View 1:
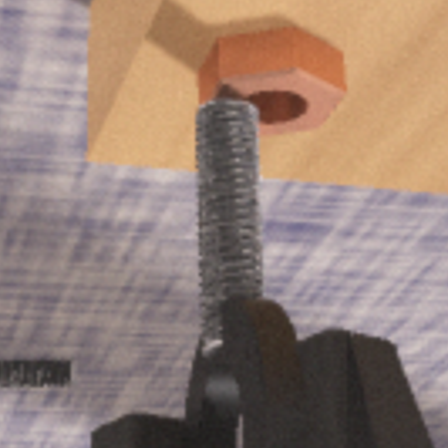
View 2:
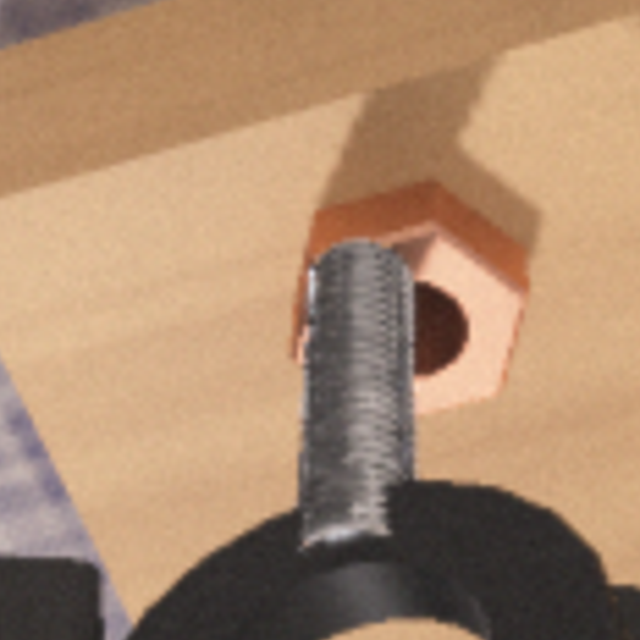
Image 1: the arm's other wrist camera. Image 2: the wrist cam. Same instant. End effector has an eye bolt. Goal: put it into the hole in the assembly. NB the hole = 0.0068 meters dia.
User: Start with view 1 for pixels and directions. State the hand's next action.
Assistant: Shift the eye bolt 4.3 mm right. Then slide it straight in.
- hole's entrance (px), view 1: [272, 107]
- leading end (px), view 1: [226, 111]
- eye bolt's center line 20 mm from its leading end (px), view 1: [234, 315]
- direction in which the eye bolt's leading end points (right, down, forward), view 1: [-0.04, -0.87, 0.48]
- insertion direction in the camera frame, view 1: [-0.04, -0.87, 0.48]
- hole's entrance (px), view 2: [408, 330]
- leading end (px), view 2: [360, 280]
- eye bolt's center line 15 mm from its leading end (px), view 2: [357, 457]
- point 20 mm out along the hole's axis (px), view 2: [413, 580]
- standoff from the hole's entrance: 0.2 mm
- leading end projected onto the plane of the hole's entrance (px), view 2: [360, 279]
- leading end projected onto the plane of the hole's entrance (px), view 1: [226, 110]
